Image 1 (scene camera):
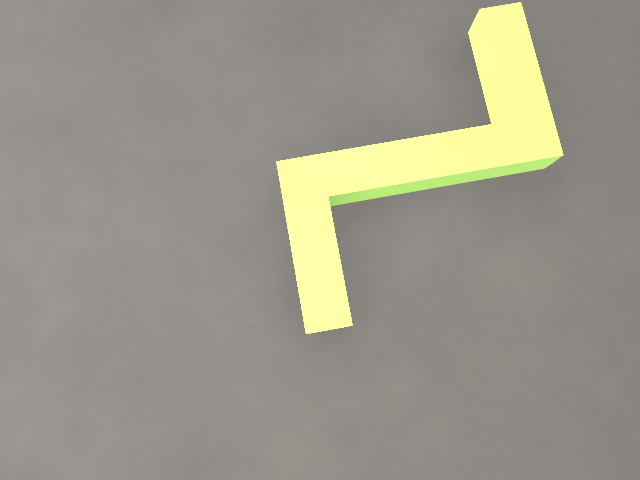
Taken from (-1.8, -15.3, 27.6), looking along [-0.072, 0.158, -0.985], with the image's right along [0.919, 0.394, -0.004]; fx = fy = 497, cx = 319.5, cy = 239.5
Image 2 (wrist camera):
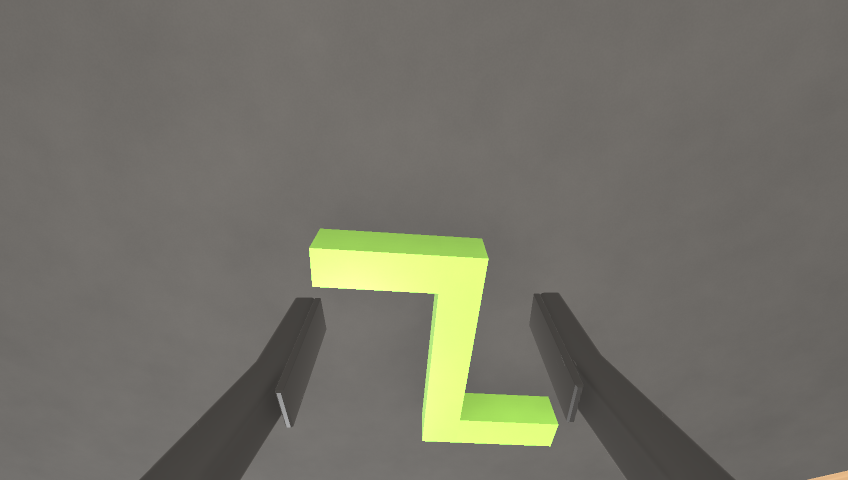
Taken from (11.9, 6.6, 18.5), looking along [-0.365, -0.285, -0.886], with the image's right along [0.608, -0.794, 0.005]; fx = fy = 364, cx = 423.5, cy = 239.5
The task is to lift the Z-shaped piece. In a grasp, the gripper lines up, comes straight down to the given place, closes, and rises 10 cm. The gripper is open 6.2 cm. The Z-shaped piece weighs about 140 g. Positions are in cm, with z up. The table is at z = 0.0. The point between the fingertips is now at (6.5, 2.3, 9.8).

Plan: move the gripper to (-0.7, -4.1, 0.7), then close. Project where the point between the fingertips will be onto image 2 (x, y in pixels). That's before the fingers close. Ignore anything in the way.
(435, 340)

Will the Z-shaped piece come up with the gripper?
Yes

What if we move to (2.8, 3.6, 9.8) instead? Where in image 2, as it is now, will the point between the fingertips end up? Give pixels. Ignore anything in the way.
(327, 364)

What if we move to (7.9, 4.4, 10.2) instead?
(396, 249)

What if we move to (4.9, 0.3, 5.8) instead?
(440, 297)

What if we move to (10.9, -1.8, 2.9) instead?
(555, 197)

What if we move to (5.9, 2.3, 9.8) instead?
(414, 324)

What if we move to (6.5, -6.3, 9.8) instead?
(613, 424)

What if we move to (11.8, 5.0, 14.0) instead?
(522, 150)
